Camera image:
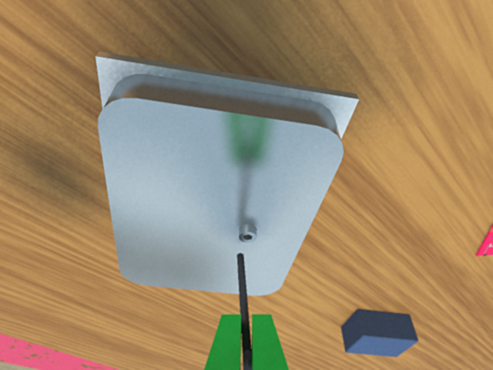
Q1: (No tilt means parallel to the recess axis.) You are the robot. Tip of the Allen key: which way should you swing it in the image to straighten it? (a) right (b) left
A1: a
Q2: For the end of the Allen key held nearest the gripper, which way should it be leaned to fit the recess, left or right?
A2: left
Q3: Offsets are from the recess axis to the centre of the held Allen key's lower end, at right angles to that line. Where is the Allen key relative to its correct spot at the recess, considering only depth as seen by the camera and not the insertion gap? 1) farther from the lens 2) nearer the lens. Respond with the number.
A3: 1
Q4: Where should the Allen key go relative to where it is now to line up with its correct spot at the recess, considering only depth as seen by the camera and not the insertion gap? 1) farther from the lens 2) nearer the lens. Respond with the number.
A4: 2
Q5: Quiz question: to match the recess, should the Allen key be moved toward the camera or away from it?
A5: Toward it
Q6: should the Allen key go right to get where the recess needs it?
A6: yes
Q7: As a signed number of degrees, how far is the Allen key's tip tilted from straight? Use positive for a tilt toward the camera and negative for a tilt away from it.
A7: -16°
